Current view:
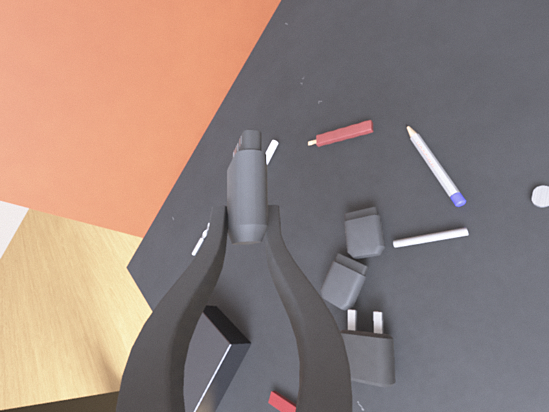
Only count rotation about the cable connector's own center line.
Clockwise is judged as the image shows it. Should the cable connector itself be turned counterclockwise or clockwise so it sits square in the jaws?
counterclockwise
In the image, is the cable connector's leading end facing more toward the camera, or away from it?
away
